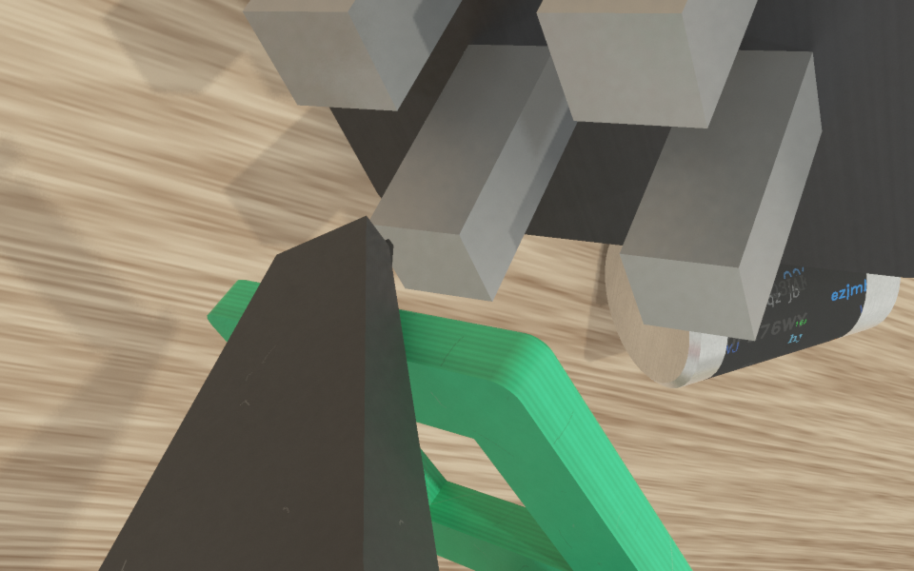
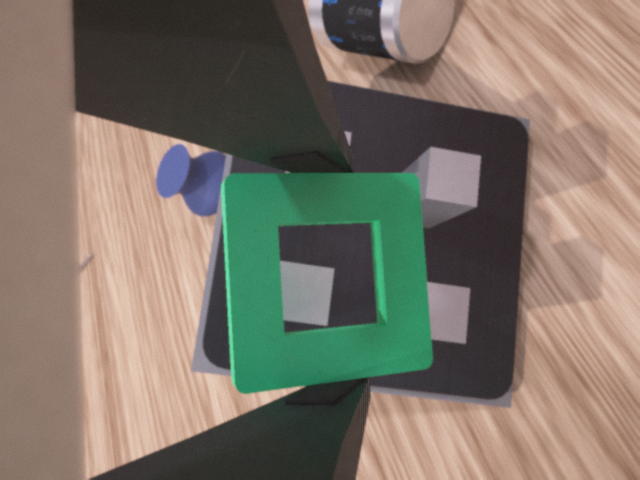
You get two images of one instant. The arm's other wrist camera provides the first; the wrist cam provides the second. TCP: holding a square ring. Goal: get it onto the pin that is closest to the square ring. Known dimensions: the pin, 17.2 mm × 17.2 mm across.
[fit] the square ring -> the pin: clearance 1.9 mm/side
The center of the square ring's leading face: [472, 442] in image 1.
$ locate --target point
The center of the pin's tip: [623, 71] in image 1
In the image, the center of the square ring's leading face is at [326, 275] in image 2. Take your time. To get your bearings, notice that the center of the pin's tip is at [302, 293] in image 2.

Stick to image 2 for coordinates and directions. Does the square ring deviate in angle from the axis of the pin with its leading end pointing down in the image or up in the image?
up
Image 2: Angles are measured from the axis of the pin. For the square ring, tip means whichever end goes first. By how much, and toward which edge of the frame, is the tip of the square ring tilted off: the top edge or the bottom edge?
4° toward the top edge
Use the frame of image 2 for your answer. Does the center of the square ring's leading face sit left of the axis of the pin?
yes
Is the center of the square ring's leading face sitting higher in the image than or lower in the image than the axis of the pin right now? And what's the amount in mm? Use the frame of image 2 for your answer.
higher, 1.7 mm
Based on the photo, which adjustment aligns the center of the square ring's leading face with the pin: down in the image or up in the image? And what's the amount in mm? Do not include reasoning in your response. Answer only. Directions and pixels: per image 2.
down, 1.7 mm
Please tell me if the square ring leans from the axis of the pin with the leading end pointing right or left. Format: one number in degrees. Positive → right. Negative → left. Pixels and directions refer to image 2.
-9
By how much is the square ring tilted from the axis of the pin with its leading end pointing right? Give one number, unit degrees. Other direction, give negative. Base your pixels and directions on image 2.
-9
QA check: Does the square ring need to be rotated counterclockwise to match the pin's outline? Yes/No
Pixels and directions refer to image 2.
No
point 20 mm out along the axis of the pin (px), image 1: [564, 200]
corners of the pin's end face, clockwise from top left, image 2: [278, 260], [334, 268], [327, 325], [269, 318]
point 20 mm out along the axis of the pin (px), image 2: [311, 290]
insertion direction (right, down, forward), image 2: [-0.15, 0.14, 0.98]
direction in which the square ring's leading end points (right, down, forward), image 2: [-0.30, 0.07, 0.95]
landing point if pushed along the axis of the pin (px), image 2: [300, 287]
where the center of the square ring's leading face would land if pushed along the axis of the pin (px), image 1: [633, 82]
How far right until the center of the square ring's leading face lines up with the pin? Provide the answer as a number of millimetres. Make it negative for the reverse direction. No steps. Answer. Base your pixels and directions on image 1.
-1.6
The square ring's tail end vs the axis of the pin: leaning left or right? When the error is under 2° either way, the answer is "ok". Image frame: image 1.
left
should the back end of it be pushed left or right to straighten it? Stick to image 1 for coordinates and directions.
right
